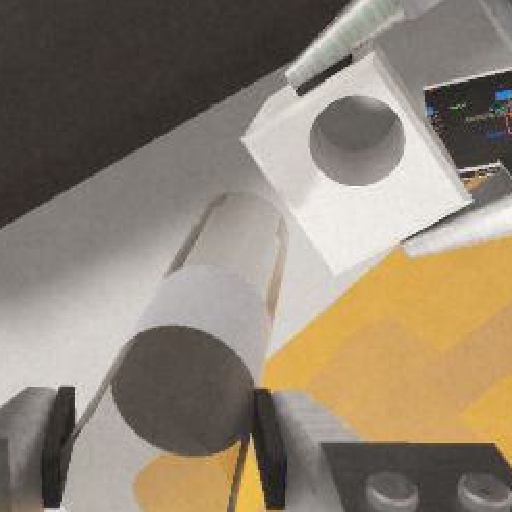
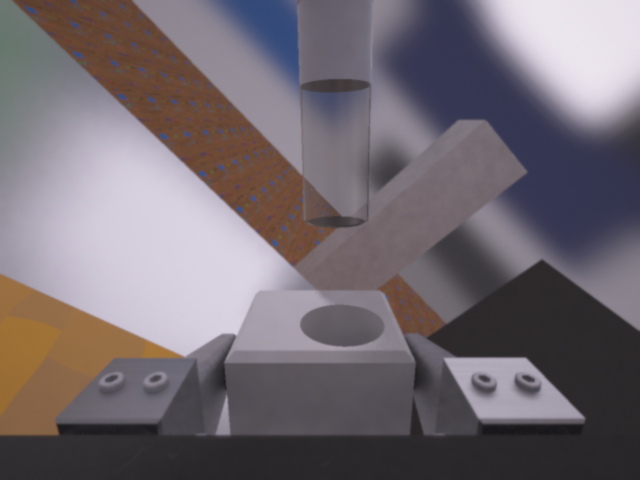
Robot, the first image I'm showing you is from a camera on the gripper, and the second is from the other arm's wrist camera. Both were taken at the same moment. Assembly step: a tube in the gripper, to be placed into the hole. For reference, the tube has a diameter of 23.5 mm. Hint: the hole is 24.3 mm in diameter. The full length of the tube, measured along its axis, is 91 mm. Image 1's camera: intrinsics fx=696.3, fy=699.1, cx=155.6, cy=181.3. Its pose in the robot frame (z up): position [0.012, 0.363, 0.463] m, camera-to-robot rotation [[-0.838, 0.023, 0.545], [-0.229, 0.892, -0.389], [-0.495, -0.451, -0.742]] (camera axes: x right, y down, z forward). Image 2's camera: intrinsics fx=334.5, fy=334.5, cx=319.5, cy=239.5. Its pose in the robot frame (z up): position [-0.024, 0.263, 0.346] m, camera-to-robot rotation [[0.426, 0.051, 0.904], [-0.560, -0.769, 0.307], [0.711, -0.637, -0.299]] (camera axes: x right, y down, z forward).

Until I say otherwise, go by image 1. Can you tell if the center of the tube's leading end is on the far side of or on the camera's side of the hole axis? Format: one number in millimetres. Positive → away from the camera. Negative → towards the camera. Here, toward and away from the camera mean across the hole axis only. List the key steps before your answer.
Image 1: tip at (241, 235), hole at (356, 141)
Image 2: tip at (336, 221), hole at (342, 323)
Let g be the gap along the axis, d the offset away from image 1's camera, and s the offset to the right in image 1
s ≈ -22.2 mm
In image 1 it looks 22.1 mm out along the axis: 0.22 g + 0.94 d + 0.26 s = 22.1
In image 2 it looks 36.1 mm out along the axis: 0.88 g + 0.32 d - 0.35 s = 36.1
Solving: g = 23.4 mm, d = 24.2 mm
=> 24.2

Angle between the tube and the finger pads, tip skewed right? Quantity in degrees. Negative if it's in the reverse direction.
14

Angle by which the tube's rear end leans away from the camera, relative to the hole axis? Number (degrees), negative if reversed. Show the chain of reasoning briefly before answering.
Tip at (241, 235)
50 mm back along its center line: (203, 334)
If it were straight, that would be at (201, 330)
The difference has a component of 3.1 px away from the camera
At about 4.87 px/mm, that's 3.1 / 4.87 = 0.6 mm
Its rear end leans asin(0.6 / 50) = 1° that way, so its tip points towards the camera
=> 1

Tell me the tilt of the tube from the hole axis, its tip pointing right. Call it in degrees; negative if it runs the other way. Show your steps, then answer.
Tip at (241, 235)
50 mm back along its center line: (203, 334)
If it were straight, that would be at (201, 330)
The difference has a component of 3.2 px right
At about 5.52 px/mm, that's 3.2 / 5.52 = 0.6 mm
Its rear end leans asin(0.6 / 50) = 1° that way, so its tip points left
=> -1

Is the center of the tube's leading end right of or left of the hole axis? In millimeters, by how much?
22.2 mm left

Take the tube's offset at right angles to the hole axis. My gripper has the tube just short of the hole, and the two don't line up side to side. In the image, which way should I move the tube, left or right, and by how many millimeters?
Right, 22.2 mm
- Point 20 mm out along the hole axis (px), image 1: (356, 160)
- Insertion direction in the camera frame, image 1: [0.26, -0.28, 0.93]
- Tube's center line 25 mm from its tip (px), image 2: (335, 150)
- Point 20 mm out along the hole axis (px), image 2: (343, 257)
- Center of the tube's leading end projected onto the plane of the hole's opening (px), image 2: (335, 280)
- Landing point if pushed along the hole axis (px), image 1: (254, 206)

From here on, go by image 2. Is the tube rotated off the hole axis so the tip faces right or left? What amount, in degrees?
1° right

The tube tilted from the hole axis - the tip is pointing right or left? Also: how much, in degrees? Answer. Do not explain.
1° right

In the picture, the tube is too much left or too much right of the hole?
Too much left

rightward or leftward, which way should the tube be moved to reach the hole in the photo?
rightward
